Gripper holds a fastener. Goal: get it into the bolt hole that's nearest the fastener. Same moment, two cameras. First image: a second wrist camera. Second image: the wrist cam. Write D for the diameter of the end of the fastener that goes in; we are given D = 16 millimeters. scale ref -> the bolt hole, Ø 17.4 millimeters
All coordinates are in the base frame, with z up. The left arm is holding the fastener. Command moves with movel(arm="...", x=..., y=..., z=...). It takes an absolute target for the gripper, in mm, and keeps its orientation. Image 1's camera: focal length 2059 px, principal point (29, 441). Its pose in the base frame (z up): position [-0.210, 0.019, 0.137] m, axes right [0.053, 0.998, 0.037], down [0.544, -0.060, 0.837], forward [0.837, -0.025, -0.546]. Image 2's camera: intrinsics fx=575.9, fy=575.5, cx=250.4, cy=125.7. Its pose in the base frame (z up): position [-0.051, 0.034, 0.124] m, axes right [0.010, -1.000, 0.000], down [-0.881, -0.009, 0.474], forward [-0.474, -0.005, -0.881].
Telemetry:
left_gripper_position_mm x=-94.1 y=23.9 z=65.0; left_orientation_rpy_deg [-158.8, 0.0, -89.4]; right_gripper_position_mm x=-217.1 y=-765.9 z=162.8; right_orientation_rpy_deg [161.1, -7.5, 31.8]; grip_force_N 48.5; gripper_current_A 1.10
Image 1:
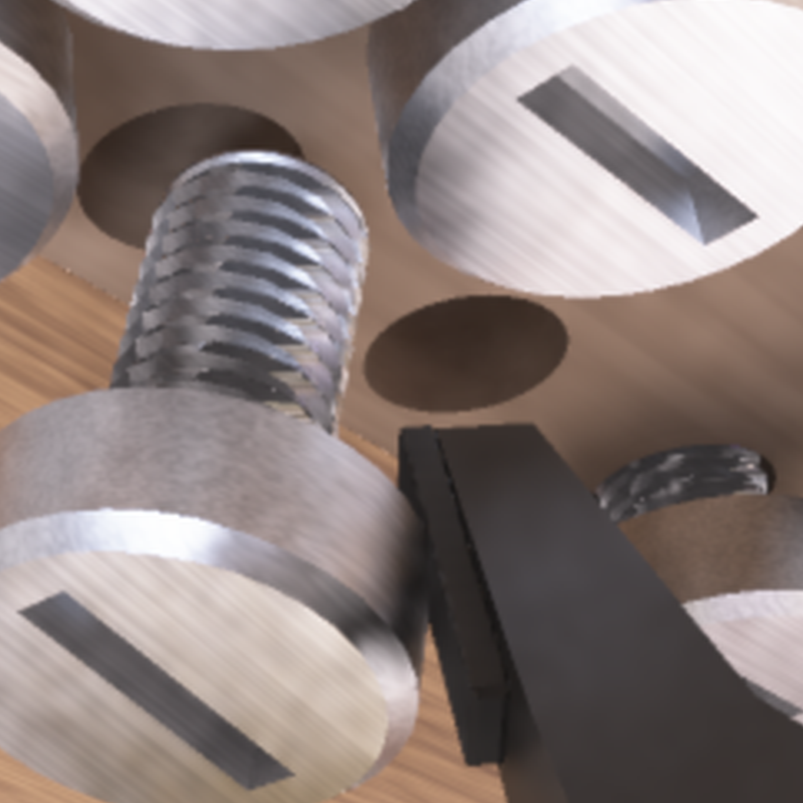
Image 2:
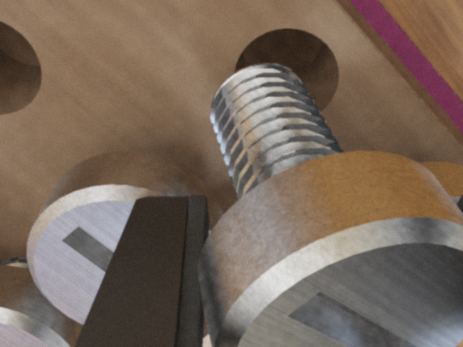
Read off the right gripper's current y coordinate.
-765.9 mm

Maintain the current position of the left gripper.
movel(arm="left", x=-94.1, y=23.9, z=65.0)
